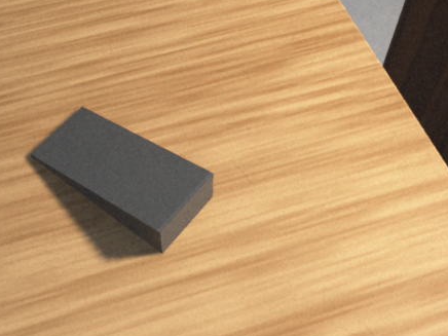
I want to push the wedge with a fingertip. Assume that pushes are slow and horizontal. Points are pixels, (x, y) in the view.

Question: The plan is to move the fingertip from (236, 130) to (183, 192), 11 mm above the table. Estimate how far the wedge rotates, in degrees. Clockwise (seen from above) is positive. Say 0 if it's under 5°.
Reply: 16
